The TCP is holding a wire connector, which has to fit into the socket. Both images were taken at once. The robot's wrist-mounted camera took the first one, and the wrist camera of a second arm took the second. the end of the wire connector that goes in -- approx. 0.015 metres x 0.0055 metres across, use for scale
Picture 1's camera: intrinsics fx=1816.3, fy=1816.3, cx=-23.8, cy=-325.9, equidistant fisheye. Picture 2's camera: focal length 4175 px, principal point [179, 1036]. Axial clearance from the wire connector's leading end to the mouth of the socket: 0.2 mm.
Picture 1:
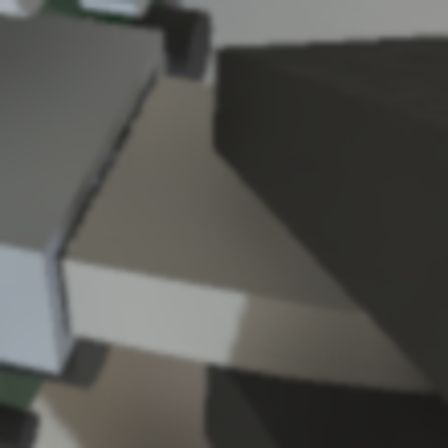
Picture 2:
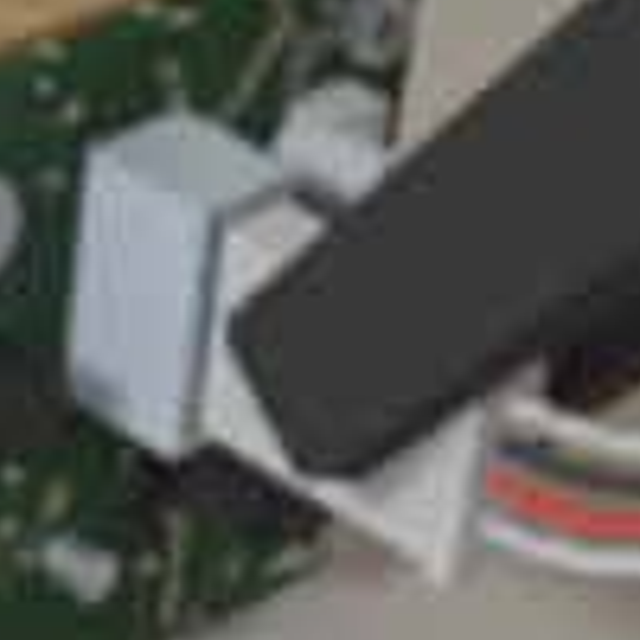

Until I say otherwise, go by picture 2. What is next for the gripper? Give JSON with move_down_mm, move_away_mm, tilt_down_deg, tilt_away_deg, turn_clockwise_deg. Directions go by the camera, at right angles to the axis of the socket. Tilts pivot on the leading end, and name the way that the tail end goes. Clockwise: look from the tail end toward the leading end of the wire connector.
{"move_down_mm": 0.3, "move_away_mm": 0.1, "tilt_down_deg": 0, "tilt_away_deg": 0, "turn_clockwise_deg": 0}
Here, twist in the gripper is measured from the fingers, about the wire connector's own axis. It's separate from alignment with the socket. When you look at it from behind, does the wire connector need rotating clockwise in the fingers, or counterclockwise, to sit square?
clockwise
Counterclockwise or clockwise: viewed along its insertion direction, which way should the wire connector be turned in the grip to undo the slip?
It should be turned clockwise in the grip.
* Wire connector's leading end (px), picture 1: [113, 200]
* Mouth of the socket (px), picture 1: [113, 197]
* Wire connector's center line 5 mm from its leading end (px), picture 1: [203, 216]
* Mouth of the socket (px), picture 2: [233, 316]
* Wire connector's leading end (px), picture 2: [237, 313]
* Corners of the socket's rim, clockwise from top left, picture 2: [215, 224], [280, 195], [251, 404], [188, 434]
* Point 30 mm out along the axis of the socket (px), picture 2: [589, 521]
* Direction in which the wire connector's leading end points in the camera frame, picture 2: [-0.72, -0.50, 0.47]
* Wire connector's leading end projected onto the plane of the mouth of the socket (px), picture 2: [235, 312]
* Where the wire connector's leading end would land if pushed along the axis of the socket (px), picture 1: [110, 199]
